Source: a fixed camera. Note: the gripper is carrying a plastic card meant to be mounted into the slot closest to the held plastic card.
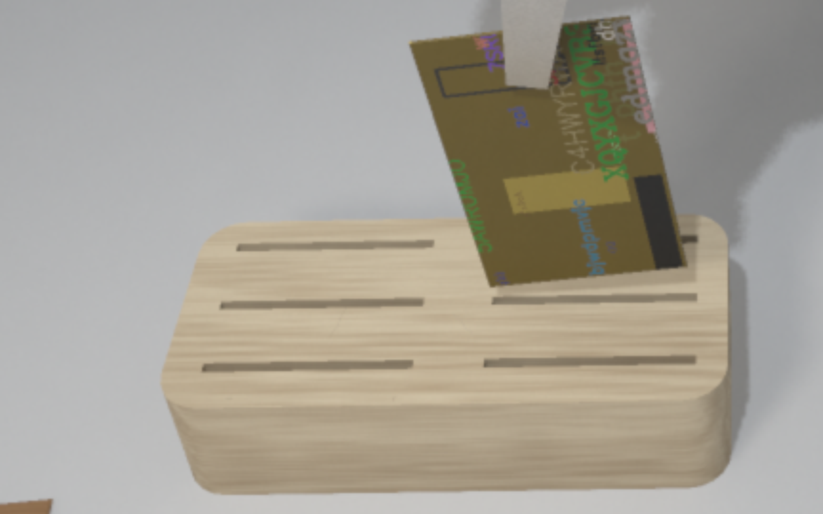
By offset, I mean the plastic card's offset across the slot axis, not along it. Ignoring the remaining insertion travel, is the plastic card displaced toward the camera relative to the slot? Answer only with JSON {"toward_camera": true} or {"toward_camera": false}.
{"toward_camera": true}
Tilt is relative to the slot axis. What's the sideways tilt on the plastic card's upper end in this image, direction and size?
Left, 7°
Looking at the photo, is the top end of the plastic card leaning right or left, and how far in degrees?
Left, 7°
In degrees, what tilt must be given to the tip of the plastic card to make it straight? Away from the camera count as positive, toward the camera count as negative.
+2°
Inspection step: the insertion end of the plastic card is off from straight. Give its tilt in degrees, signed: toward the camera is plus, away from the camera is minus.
2°
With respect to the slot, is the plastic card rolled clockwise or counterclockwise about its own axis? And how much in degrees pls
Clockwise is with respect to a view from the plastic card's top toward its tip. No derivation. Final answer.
0°
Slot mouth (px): (594, 299)
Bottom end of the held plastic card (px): (588, 276)
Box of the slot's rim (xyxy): [491, 293, 697, 305]
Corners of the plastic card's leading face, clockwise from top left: (495, 285), (682, 265), (682, 268), (495, 287)
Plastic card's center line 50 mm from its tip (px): (549, 139)
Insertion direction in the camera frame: [0.03, 0.77, 0.64]
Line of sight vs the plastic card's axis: 45°
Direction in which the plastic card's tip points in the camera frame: [0.15, 0.77, 0.62]
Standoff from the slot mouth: 10.6 mm
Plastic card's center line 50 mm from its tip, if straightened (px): (572, 140)
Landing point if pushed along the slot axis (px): (591, 303)
